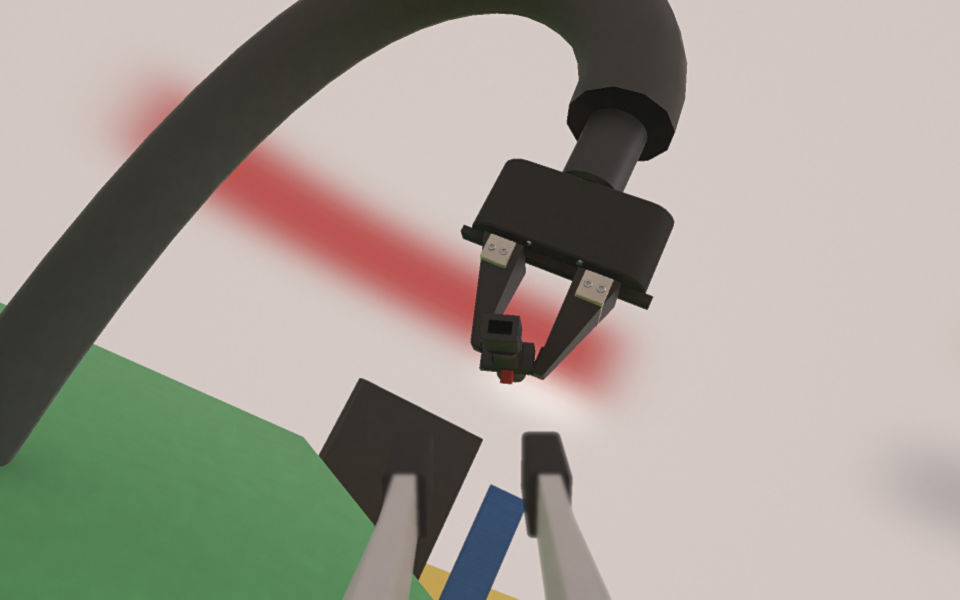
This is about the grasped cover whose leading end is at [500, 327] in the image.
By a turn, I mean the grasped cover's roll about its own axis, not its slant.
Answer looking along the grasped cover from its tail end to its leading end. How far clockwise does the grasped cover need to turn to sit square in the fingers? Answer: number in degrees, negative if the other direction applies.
-18.7

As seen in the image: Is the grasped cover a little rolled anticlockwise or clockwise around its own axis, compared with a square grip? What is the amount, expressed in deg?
Anticlockwise, 18.7 degrees

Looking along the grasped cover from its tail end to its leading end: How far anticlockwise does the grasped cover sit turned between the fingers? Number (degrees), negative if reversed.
-18.7
